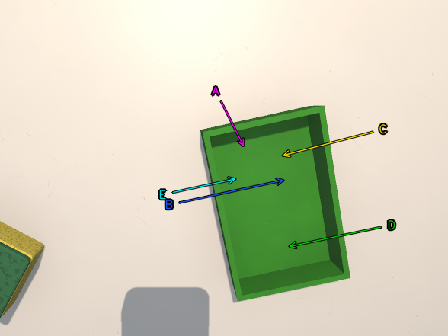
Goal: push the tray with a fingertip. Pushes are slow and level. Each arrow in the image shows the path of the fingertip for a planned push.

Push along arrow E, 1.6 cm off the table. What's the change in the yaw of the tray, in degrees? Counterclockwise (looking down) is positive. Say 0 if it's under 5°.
-16

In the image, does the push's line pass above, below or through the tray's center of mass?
Above it

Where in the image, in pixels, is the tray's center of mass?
(272, 201)

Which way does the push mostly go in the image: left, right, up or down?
right

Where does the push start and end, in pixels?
From (172, 192) to (234, 179)
